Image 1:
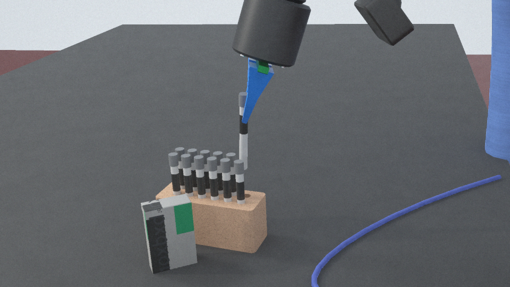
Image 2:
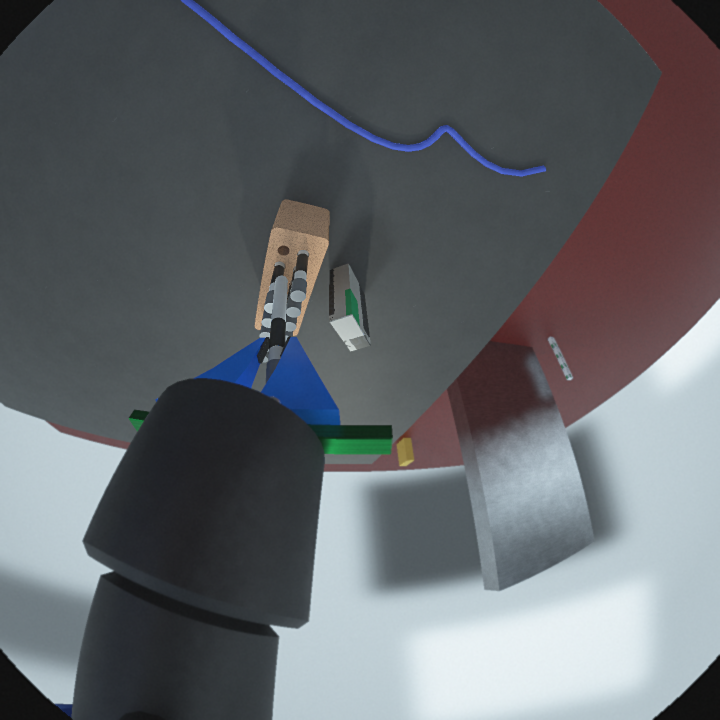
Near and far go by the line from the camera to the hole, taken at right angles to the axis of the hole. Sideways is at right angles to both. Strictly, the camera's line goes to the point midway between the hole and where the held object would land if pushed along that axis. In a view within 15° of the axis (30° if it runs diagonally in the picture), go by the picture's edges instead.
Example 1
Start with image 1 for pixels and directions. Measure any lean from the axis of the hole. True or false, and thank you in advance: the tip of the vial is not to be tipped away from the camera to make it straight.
True
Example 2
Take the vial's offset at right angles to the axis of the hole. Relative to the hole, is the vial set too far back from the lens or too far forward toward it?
Too far forward toward the lens, 2 mm.
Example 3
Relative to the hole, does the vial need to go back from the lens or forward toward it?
Back from the lens, 2 mm.
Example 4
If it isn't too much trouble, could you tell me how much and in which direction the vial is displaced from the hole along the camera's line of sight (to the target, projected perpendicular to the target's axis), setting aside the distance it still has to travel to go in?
2 mm toward the camera
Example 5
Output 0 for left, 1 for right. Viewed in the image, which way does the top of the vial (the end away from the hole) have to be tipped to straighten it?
0
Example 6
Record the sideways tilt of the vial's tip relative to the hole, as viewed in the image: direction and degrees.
Left, 3°
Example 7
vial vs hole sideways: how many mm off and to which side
2 mm, left
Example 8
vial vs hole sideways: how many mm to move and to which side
2 mm, right
